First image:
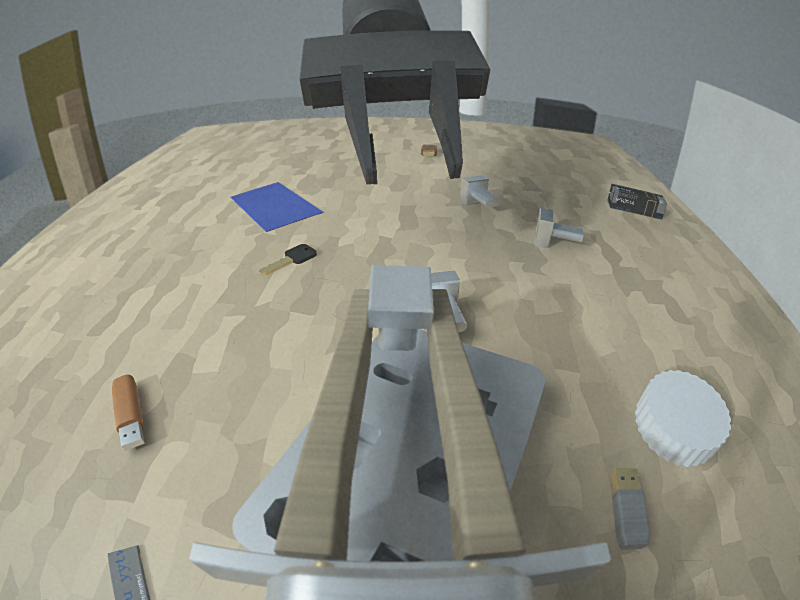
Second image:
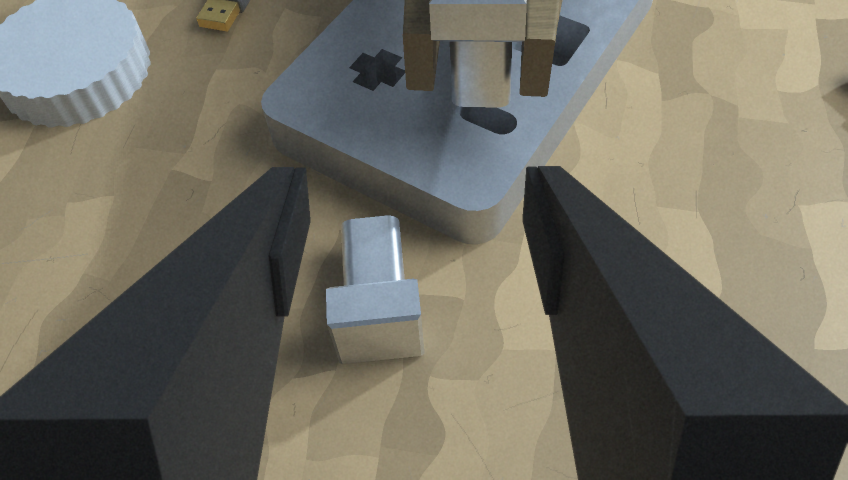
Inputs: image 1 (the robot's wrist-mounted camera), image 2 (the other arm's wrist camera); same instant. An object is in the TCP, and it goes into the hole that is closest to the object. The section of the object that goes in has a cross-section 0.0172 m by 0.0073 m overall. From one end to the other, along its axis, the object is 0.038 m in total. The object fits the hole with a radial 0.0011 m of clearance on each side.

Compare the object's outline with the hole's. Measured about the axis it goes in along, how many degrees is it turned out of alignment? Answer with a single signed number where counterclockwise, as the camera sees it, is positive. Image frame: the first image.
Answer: +26 degrees
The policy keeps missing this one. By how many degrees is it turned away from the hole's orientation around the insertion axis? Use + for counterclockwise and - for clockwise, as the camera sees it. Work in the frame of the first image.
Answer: 26°
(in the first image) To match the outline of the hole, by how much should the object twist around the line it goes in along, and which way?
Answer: Clockwise, 26°.
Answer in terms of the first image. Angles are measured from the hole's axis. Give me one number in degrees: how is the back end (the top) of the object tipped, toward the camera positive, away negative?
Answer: +11°
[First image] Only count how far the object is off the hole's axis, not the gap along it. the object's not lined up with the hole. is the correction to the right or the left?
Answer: to the left
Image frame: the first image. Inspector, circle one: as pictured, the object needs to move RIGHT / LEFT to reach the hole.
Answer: Left
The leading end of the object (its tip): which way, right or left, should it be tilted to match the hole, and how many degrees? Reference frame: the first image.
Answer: Right, 2°
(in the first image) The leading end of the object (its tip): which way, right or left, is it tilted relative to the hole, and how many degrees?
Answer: Left, 2°
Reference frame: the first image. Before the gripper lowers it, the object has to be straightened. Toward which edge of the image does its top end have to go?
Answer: Left
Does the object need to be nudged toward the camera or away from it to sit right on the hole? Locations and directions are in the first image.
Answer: Toward it
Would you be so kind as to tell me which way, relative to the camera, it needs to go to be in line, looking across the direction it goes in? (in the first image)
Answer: Toward the camera
